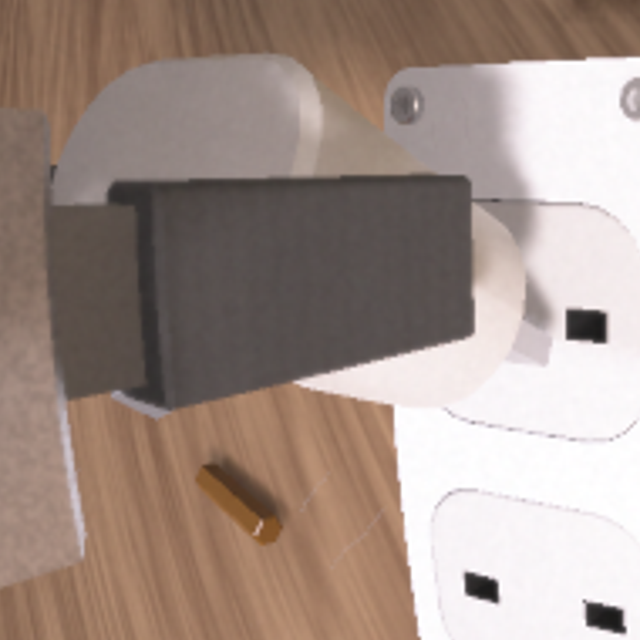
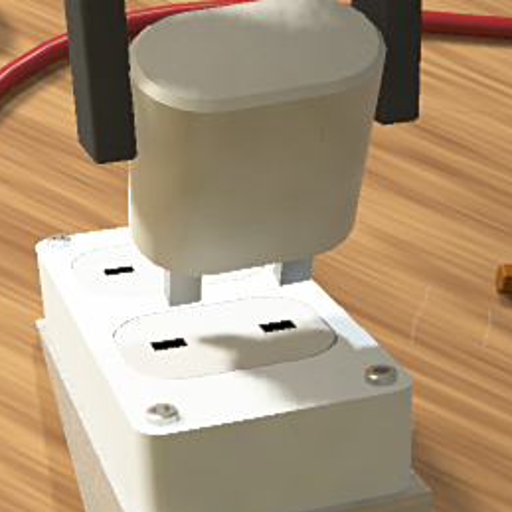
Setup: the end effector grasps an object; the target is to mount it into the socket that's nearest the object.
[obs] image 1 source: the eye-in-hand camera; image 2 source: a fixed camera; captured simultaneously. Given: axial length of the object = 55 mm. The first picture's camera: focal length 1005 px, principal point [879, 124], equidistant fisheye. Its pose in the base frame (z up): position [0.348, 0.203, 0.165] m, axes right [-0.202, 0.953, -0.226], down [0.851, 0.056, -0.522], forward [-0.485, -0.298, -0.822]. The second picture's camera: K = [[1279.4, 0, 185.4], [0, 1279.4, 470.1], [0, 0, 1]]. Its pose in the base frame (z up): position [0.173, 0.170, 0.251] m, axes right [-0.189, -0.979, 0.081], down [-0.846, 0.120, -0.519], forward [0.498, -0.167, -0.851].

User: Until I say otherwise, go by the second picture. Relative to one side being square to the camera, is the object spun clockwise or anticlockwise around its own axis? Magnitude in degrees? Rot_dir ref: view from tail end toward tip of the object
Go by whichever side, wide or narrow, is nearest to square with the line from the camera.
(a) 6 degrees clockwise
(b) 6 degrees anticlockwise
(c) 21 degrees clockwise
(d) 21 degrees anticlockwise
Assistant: d

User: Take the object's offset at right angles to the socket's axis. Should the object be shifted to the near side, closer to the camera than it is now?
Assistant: Yes

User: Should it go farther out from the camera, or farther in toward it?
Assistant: Farther in toward the camera, 3.3 mm.

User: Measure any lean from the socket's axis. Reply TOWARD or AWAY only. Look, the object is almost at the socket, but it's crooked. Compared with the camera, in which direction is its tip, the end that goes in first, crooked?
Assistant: AWAY

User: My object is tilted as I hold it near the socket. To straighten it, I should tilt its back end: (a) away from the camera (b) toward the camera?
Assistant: a

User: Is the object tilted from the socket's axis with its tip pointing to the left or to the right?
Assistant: left

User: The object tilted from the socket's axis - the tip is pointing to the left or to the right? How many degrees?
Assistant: left, 5 degrees

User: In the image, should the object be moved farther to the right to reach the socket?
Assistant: No

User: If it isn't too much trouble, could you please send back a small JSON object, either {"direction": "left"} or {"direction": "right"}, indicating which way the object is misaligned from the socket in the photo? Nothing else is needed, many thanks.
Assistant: {"direction": "right"}
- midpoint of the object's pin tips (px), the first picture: [464, 342]
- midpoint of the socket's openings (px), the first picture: [520, 319]
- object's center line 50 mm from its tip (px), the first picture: [195, 189]
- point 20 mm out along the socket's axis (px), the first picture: [427, 342]
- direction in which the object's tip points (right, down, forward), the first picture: [0.20, 0.46, 0.87]
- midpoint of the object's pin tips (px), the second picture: [237, 288]
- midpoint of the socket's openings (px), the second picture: [223, 335]
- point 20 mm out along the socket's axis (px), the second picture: [218, 236]
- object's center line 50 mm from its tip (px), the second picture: [255, 74]
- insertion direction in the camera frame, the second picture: [0.06, 0.87, 0.49]
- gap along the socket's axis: 8.1 mm
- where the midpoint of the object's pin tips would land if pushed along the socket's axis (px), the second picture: [238, 327]
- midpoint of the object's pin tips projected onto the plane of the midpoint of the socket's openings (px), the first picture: [499, 333]

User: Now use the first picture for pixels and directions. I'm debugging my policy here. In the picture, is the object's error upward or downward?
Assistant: Downward

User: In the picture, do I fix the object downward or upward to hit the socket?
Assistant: Fix it upward in the picture.
